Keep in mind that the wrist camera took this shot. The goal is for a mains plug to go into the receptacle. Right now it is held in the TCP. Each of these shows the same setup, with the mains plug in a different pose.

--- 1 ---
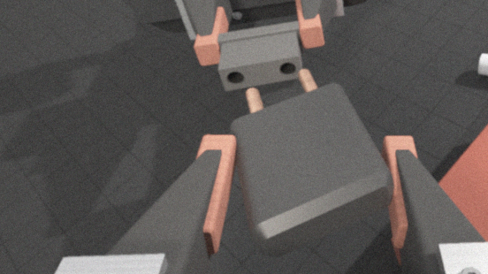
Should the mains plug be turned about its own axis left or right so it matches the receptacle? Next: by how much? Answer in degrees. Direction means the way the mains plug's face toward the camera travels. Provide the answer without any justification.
Right, 5°
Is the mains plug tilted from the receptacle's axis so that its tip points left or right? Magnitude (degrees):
Left, 10°
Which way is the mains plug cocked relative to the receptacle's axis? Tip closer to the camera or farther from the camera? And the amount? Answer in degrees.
Farther, 2°
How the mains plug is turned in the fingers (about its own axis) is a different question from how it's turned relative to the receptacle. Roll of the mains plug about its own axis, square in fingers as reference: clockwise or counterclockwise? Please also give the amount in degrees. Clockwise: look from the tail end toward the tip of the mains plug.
Counterclockwise, 15°
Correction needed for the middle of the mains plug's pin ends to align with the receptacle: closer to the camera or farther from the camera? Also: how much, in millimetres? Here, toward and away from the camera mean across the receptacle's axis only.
Farther, 1.3 mm
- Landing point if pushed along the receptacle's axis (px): x=277, y=70
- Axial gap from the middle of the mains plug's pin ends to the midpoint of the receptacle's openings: 7.6 mm

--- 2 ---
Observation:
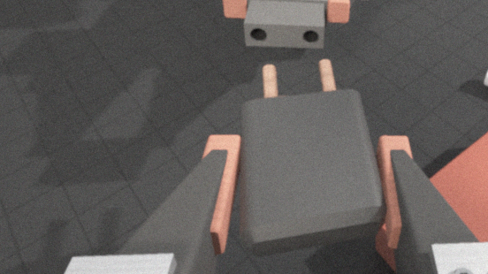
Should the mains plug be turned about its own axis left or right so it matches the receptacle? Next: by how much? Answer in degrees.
Right, 4°
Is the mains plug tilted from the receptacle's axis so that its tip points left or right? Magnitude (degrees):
Left, 8°
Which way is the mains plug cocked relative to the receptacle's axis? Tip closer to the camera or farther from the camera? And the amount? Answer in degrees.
Closer, 8°
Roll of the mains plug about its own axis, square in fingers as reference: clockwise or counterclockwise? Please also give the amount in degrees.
Counterclockwise, 3°
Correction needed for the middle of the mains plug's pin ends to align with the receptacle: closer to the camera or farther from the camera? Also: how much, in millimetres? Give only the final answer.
Closer, 1.7 mm
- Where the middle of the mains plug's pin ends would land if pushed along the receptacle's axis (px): x=299, y=41
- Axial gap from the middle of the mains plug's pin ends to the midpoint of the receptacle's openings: 15.2 mm

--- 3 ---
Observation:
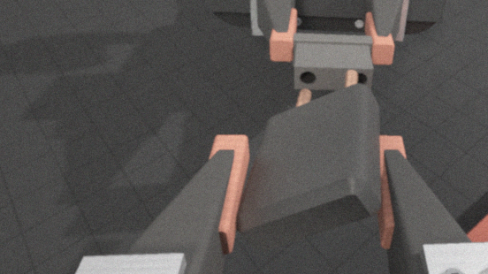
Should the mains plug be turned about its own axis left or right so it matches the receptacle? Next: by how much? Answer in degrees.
Right, 31°
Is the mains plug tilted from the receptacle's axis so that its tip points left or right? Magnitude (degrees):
Right, 6°
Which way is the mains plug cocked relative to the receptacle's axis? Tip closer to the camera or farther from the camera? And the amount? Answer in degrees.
Farther, 1°
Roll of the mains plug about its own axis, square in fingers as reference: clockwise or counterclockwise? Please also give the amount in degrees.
Counterclockwise, 31°
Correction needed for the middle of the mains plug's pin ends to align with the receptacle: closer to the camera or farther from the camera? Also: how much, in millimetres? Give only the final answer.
Closer, 0.1 mm
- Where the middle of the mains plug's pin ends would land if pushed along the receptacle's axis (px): x=328, y=79
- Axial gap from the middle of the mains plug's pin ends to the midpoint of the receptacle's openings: 2.9 mm
